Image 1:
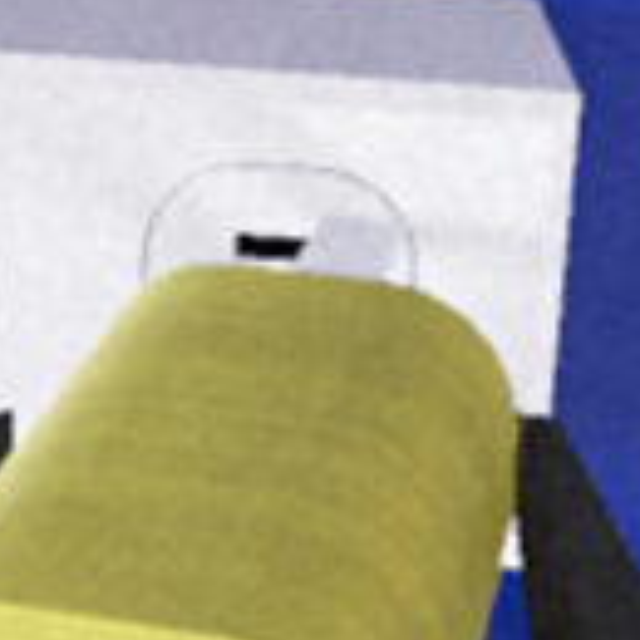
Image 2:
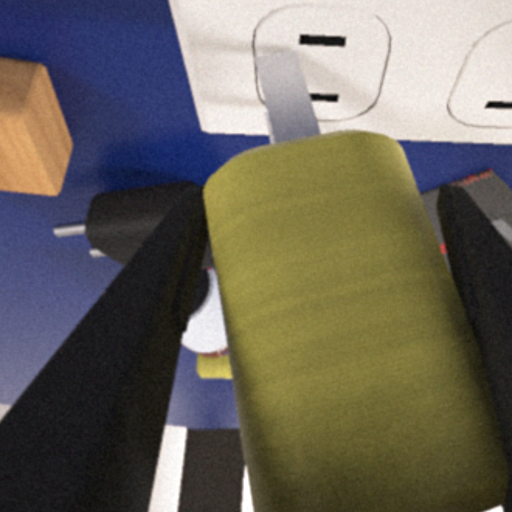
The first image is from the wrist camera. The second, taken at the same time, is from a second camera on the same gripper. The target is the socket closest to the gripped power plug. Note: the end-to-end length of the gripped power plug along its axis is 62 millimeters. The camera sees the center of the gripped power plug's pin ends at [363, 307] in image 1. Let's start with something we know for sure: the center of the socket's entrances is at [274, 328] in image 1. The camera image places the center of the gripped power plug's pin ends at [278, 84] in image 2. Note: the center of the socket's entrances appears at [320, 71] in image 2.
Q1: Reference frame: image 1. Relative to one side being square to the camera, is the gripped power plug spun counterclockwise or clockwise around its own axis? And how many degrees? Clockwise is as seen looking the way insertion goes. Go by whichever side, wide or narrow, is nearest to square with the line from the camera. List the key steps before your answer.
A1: Across its tip, its midline runs from [322, 302] to [405, 311]
Square to the camera, that would run from [326, 287] to [401, 326]
So it's rolled about 22° counterclockwise
Answer: counterclockwise, 22°

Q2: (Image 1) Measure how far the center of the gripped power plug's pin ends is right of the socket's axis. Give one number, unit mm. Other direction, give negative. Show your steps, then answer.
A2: Tip at [363, 307], socket at [274, 328]
Gap along the axis ≈ 0.9 mm
Pushed straight in, it lands at [363, 302]
Its miss has a component of 90.3 px right
Scale that way ≈ 13.25 px/mm
Offset = 90.3 / 13.25 = 6.8 mm
Answer: 6.8

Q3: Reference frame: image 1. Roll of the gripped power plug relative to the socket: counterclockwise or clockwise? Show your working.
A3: Across its tip, its midline runs from [322, 302] to [405, 311]
Matched to the socket, that would run from [322, 299] to [405, 314]
So it's rolled about 4° counterclockwise
Answer: counterclockwise

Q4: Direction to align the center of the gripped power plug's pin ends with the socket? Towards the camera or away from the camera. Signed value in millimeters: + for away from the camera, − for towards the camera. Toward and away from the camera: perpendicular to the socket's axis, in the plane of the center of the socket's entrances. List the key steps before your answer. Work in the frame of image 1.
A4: Image 1: tip at [363, 307], socket at [274, 328]
Image 2: tip at [278, 84], socket at [320, 71]
Let g be the gap along the axis, d the offset away from image 1's camera, and s the offset to the right in image 1
s ≈ 6.8 mm
In image 1 it looks -1.5 mm out along the axis: 0.42 g + 0.91 d - 0.05 s = -1.5
In image 2 it looks 2.1 mm out along the axis: 0.73 g - 0.68 d + 0.05 s = 2.1
Solving: g = 0.9 mm, d = -1.7 mm
Answer: 1.7

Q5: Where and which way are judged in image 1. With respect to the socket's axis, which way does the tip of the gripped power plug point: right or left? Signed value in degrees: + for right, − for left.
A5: 14

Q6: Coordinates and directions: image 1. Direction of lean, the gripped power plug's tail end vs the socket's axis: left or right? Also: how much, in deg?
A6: left, 14°
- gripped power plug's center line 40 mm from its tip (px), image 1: [223, 606]
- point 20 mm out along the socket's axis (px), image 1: [274, 461]
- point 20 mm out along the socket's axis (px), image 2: [319, 179]
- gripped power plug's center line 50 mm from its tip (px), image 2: [363, 405]
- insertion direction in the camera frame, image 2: [0.00, -0.89, 0.46]
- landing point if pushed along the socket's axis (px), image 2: [278, 80]
